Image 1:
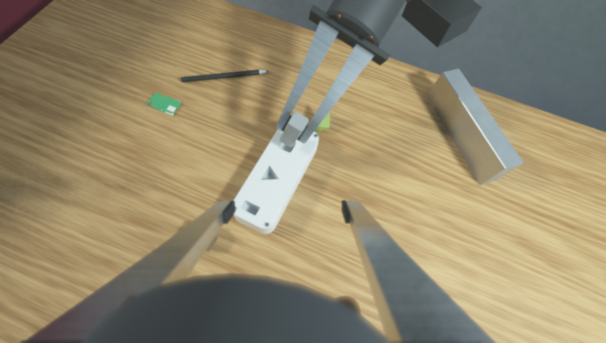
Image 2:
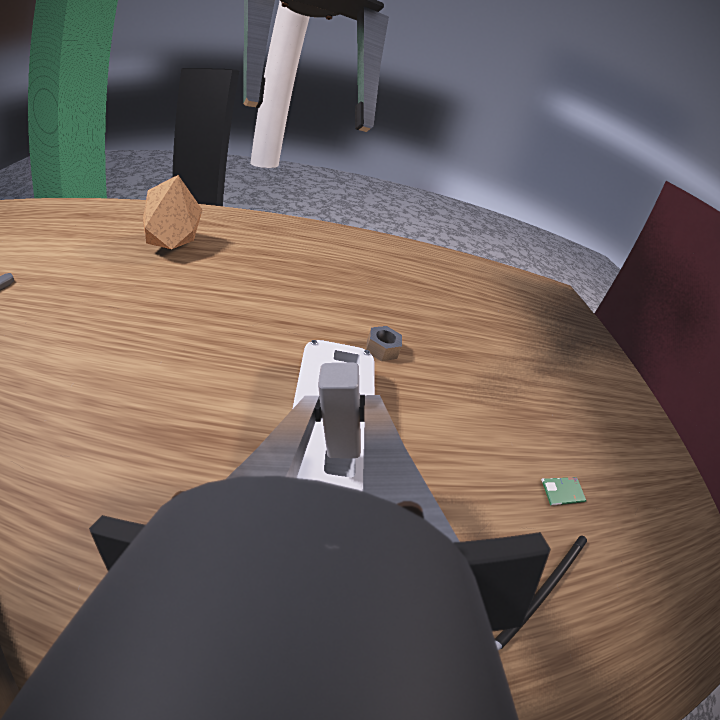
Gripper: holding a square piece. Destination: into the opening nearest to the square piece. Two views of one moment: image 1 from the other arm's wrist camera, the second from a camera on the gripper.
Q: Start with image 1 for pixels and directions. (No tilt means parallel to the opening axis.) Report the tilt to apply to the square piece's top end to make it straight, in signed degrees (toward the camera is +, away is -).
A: -9°
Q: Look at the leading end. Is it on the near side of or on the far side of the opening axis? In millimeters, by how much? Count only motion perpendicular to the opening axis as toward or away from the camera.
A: near side, 0.7 mm
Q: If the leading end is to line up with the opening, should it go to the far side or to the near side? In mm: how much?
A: far side, 0.7 mm
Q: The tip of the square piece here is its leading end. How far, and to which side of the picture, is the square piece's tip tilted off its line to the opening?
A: 12° to the left
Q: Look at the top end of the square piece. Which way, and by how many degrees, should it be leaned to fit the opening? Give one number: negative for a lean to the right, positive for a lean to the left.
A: +12°
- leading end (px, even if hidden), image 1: [288, 138]
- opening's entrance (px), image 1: [287, 144]
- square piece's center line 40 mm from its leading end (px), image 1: [297, 123]
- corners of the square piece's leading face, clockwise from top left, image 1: [285, 129], [297, 136], [290, 147], [278, 140]
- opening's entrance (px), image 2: [340, 462]
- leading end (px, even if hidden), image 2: [344, 445]
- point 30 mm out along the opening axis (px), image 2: [352, 427]
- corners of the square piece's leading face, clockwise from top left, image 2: [330, 434], [360, 434], [359, 458], [328, 457]
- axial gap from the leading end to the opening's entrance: 14.5 mm
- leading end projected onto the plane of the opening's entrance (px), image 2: [338, 461]
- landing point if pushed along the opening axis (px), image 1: [287, 145]
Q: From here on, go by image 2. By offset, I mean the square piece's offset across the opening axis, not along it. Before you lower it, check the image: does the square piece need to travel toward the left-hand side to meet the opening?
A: No
